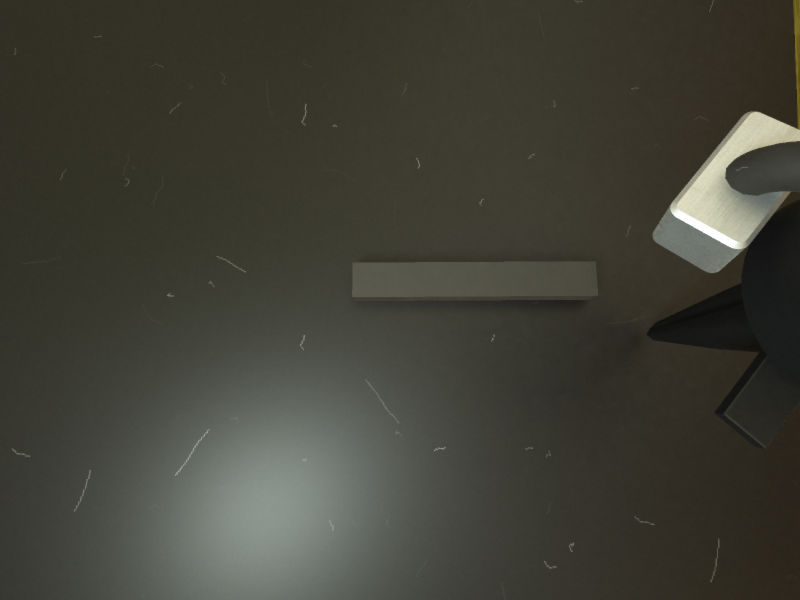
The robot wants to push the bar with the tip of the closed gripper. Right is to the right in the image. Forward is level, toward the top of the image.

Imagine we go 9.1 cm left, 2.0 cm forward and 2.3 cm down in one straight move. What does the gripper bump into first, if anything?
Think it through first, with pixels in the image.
Path of the gripper's tip: (653, 331) to (502, 306)
Height above the table: 1.0 cm to -1.3 cm
After 4.0 cm, a finger hits the table at (591, 321).
Answer: The table
